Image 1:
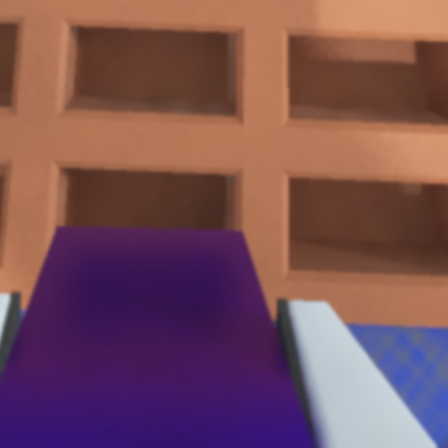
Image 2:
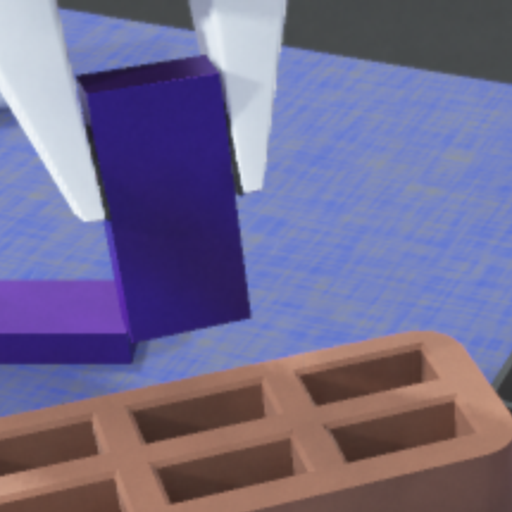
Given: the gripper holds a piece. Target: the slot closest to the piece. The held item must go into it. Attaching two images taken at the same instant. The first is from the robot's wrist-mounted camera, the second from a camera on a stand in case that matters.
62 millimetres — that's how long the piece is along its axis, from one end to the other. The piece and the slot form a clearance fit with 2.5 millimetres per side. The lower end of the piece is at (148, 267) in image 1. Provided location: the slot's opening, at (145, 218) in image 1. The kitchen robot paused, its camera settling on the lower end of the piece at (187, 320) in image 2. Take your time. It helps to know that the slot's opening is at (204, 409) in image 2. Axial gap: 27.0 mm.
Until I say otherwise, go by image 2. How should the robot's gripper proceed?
It's lined up and straight, so guide it straight in.
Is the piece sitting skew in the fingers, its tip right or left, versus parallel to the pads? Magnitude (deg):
0°
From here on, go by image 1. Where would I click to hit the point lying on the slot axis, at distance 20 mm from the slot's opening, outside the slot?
(143, 255)
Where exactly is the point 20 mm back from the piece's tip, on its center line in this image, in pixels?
(147, 326)
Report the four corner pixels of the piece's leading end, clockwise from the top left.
(56, 225), (242, 230), (243, 309), (52, 305)
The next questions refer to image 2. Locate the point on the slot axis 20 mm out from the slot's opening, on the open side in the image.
(194, 342)
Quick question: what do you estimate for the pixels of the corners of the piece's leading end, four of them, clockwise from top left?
(122, 322), (239, 297), (251, 318), (133, 344)
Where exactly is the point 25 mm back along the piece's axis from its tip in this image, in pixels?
(172, 227)
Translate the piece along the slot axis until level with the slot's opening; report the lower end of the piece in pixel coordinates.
(201, 411)
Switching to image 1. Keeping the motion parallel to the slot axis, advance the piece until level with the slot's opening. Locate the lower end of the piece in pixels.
(150, 215)
